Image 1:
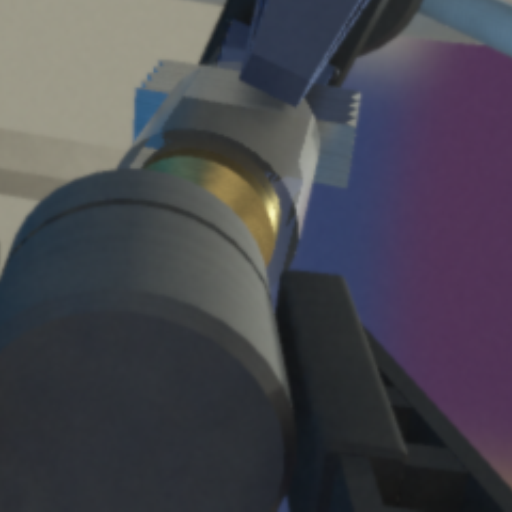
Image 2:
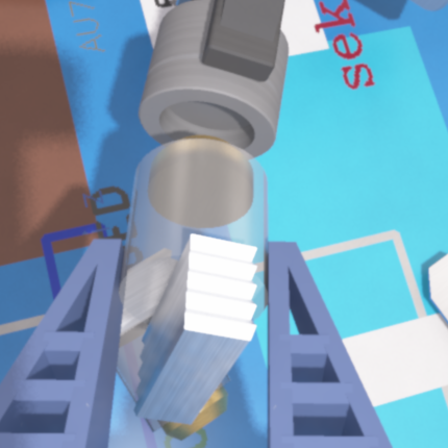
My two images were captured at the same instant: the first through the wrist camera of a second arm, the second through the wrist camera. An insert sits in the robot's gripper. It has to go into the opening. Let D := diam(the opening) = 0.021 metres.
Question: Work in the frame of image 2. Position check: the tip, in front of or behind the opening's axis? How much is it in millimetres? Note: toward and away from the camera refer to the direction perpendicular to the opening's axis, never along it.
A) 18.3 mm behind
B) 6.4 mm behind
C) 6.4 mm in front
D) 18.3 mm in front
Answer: C
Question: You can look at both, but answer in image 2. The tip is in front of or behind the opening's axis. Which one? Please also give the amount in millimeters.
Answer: In front, 6.4 mm
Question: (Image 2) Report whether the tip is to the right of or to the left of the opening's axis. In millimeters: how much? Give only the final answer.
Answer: Right, 0.5 mm
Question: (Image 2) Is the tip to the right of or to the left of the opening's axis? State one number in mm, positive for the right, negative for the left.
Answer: 0.5
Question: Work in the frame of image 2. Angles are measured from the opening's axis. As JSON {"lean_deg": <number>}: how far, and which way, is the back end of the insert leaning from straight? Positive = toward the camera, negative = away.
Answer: {"lean_deg": 14.4}
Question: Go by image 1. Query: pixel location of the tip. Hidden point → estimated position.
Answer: (188, 243)
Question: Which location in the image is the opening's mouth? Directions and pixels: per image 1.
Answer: (134, 286)
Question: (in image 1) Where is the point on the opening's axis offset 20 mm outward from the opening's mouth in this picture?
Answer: (141, 202)
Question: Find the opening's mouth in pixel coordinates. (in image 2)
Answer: (207, 128)
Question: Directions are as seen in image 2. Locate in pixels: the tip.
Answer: (203, 161)
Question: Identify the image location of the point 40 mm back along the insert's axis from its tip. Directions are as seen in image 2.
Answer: (191, 335)
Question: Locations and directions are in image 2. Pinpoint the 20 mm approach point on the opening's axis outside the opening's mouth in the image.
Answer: (190, 211)
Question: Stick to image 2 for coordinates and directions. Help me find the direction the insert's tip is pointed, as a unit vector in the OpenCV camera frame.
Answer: [0.00, -0.79, 0.62]
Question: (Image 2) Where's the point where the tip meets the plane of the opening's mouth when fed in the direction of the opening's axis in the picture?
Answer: (212, 114)
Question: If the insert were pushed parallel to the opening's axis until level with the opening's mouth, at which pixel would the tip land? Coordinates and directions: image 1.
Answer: (189, 296)
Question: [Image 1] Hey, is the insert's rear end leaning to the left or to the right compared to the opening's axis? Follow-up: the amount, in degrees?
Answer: Right, 15.2 degrees
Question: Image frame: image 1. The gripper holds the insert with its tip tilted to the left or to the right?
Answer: The tip is tilted to the left.
